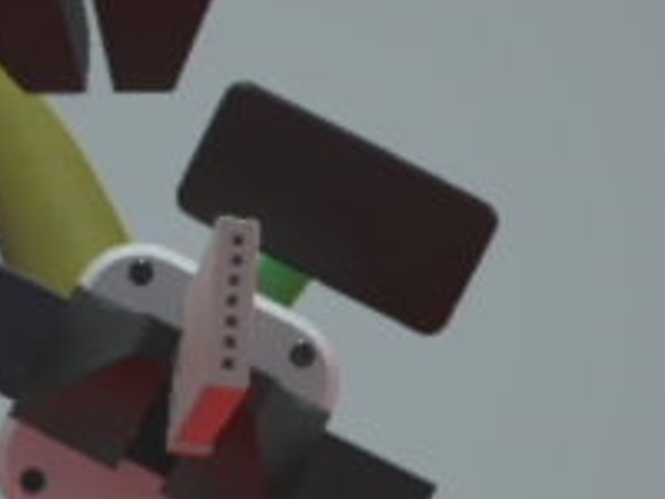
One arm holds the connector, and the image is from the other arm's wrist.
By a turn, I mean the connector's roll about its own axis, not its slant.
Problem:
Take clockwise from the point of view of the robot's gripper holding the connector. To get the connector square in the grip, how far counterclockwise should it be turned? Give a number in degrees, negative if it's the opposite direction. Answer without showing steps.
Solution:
21
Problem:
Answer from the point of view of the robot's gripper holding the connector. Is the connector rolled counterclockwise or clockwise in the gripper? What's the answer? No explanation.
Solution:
Clockwise
